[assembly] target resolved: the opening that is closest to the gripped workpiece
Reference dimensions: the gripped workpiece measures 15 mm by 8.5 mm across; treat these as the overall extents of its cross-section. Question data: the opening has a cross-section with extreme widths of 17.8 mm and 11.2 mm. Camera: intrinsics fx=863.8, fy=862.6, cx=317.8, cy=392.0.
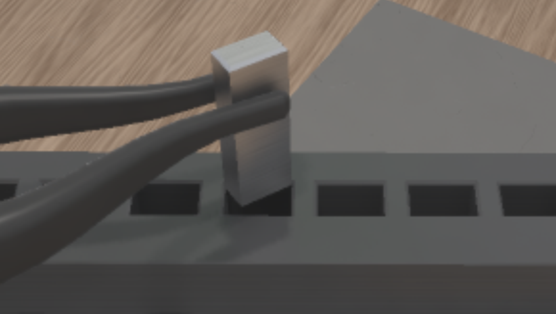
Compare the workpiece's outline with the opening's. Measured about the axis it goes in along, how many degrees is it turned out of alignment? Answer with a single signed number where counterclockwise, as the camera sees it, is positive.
+33 degrees

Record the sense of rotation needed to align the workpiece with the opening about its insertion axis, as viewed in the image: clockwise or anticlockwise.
clockwise

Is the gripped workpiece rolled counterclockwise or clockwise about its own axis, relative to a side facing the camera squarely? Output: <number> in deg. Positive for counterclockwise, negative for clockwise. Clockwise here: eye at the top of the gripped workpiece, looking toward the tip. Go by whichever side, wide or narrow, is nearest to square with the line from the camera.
+28

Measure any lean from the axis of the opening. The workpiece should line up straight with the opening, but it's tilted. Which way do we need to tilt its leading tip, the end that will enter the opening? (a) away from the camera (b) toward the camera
a

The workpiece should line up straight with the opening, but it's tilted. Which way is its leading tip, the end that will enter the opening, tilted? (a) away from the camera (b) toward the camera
b
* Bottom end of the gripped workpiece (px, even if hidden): x=258, y=188
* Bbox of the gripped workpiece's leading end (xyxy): [229, 171, 287, 206]
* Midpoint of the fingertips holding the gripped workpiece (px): x=274, y=87
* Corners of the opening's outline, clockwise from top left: x=225, y=181, x=291, y=182, x=291, y=213, x=222, y=213
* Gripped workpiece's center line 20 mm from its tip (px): x=254, y=125
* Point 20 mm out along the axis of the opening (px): x=253, y=139
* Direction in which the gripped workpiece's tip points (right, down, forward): [-0.01, 0.56, 0.83]
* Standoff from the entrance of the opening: 0.0034 m
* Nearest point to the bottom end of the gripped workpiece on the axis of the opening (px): x=257, y=188
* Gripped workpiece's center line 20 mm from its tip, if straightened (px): x=254, y=128
